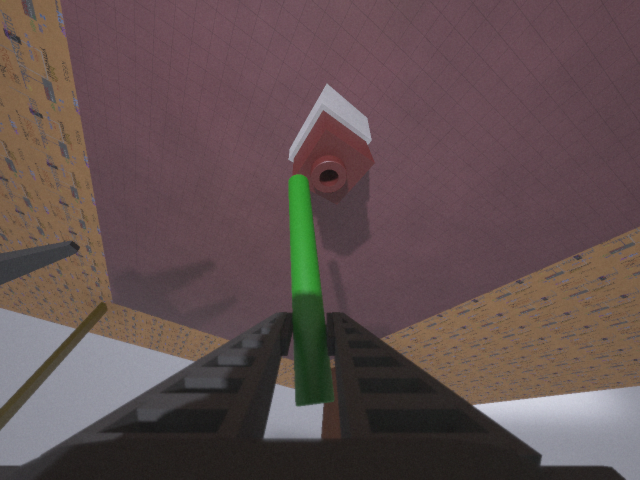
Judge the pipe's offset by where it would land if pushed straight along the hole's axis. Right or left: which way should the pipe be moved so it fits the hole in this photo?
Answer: right

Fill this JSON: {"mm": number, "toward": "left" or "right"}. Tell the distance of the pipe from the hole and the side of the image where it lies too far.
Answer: {"mm": 19, "toward": "left"}

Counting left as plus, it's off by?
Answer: 19 mm

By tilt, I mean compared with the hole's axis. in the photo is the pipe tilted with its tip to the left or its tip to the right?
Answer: left

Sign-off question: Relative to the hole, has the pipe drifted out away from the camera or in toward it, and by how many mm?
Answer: In toward the camera, 5 mm

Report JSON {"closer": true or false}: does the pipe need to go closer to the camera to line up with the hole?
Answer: {"closer": false}

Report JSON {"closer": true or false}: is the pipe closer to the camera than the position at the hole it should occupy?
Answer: {"closer": true}

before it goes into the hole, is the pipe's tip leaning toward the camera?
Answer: yes
